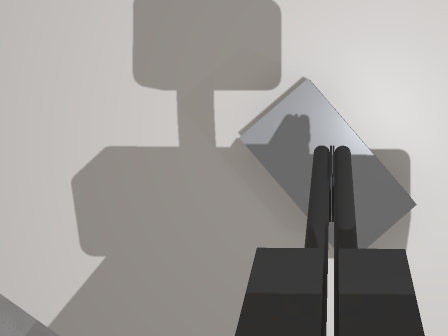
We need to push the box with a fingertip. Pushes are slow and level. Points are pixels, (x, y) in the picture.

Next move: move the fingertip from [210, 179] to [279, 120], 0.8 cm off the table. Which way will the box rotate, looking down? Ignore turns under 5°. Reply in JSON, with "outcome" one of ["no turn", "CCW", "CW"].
{"outcome": "CW"}
